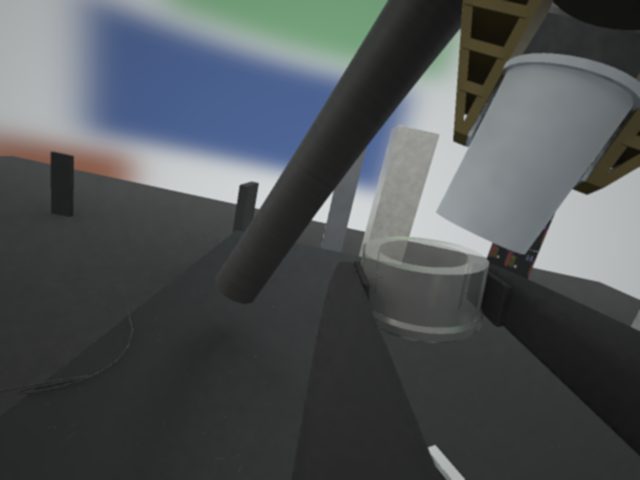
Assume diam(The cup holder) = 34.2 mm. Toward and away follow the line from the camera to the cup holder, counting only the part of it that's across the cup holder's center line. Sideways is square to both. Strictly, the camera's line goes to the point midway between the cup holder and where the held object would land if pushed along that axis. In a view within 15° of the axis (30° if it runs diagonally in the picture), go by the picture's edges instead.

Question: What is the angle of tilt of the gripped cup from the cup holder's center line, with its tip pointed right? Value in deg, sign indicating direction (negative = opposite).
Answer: -20
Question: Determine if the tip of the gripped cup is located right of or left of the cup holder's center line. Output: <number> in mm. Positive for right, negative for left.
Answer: 17.0
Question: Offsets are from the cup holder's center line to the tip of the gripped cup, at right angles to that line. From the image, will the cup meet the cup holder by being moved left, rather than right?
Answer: Yes
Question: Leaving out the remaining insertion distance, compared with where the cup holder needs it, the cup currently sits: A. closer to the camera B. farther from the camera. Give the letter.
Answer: A
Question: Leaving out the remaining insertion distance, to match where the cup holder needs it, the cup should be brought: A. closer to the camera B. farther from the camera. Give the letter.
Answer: B
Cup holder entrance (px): (422, 252)
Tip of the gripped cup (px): (478, 231)
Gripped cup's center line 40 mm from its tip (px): (554, 105)
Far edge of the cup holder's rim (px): (426, 241)
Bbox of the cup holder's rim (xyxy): [378, 240, 469, 267]
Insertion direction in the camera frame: [-0.03, 0.96, 0.28]
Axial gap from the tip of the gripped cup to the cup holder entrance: 14.0 mm
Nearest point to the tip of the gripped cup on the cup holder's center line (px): (427, 217)
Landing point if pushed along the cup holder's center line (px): (470, 271)
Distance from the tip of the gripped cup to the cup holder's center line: 22.4 mm
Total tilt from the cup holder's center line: 20°
